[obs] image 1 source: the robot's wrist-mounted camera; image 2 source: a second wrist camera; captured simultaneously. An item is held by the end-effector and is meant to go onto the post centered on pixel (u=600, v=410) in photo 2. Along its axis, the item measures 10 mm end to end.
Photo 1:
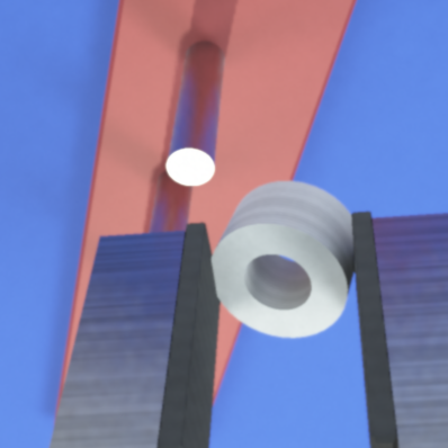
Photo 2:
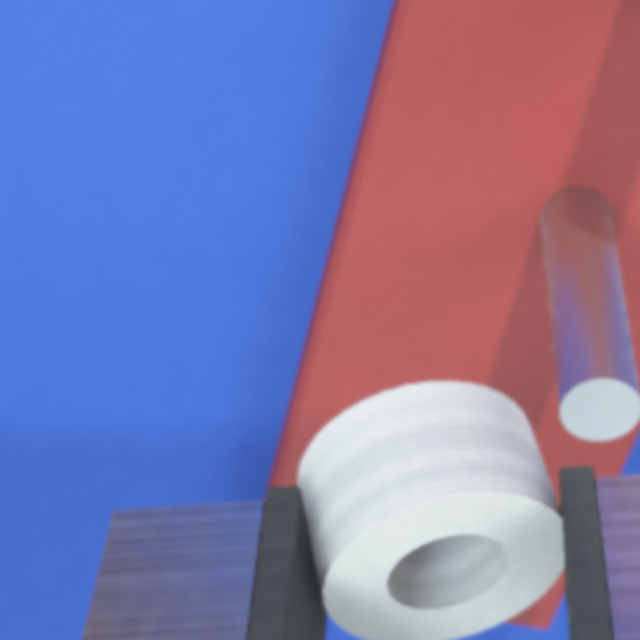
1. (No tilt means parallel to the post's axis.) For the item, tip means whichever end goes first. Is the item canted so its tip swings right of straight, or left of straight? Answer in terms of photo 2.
Left

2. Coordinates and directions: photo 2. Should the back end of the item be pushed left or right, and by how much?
Left, 13°

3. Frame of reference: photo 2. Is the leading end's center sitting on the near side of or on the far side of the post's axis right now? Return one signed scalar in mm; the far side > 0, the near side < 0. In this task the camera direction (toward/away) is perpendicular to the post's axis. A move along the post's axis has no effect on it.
-4.5

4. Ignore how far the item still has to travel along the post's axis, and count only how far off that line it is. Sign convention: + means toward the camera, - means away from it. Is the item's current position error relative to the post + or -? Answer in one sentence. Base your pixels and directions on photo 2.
The error is +.

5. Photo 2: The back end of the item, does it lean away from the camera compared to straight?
Yes

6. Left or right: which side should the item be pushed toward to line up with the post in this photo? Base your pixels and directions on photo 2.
right

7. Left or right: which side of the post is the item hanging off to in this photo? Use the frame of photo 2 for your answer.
left
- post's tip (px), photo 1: [190, 167]
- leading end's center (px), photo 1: [296, 235]
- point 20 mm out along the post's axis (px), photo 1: [175, 279]
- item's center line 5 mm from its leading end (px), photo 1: [286, 259]
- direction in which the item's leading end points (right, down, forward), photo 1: [0.24, -0.49, 0.84]
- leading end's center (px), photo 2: [414, 460]
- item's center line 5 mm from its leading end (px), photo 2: [431, 516]
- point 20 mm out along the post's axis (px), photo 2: [626, 609]
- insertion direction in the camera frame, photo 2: [0.01, -0.63, 0.78]
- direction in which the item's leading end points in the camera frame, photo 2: [-0.23, -0.72, 0.65]
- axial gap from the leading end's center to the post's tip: 9.4 mm
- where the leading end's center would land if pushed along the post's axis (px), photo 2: [416, 374]
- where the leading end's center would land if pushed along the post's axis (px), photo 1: [295, 187]

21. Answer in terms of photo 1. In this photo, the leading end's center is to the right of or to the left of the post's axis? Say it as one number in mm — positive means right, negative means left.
14.2

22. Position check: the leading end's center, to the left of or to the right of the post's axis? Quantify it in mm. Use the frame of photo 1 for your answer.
14.2 mm right
